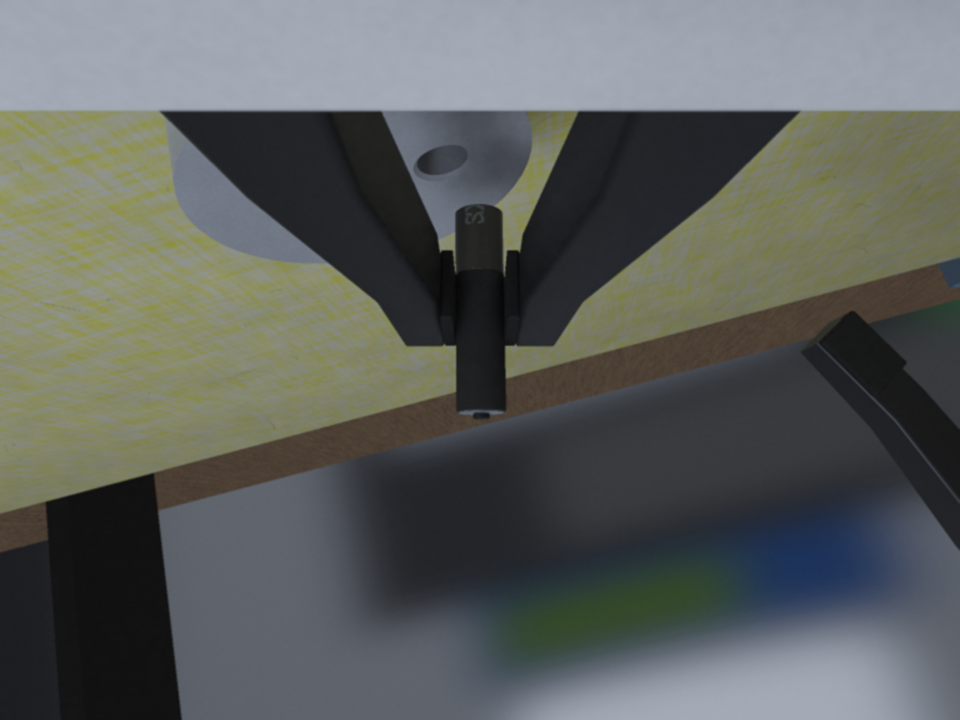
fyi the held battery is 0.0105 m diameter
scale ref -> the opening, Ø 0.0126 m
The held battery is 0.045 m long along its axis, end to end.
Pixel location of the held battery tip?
(478, 212)
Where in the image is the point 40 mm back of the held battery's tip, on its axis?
(481, 393)
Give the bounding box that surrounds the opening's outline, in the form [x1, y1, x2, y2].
[417, 147, 468, 178]
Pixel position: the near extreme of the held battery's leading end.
(476, 203)
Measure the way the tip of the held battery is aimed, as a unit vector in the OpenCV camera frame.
[-0.01, -0.99, 0.17]
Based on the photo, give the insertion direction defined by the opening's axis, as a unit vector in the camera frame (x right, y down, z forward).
[-0.24, -0.94, 0.26]
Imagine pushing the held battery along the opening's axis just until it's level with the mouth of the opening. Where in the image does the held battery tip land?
(458, 136)
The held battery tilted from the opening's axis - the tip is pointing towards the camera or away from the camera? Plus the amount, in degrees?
towards, 4.6 degrees
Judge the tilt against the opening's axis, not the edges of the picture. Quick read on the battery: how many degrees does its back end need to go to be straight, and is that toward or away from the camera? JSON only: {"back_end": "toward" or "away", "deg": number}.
{"back_end": "toward", "deg": 4.6}
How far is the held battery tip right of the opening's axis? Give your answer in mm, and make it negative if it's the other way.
5.0
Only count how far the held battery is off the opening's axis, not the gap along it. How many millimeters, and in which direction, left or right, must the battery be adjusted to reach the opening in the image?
5.0 mm, left
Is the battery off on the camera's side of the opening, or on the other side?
the camera's side
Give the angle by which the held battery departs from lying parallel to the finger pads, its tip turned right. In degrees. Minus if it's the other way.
-0.7
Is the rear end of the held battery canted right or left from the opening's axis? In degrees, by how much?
left, 13.6 degrees
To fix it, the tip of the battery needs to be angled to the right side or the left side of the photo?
It needs to be angled to the left side.
